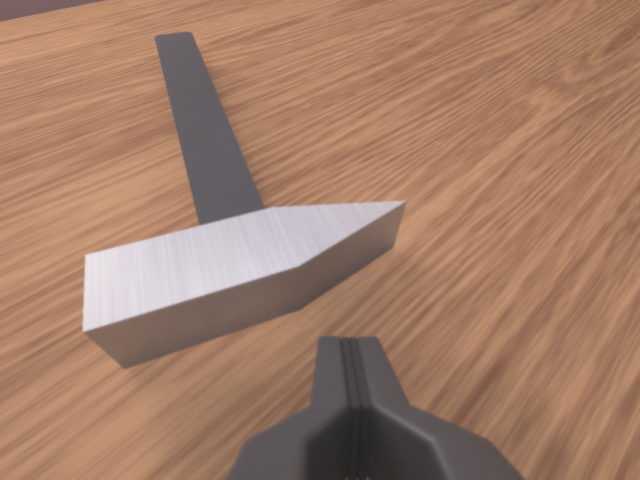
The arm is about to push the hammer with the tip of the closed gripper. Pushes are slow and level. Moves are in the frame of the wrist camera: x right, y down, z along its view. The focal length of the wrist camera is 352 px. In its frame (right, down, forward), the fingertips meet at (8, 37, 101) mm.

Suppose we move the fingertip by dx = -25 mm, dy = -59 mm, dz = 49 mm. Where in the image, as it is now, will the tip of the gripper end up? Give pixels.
(279, 188)

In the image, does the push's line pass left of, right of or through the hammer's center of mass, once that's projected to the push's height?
Right of it

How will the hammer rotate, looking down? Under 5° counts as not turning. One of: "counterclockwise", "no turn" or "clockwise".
counterclockwise

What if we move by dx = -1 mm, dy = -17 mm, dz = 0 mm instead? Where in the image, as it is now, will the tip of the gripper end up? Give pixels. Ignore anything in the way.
(343, 308)
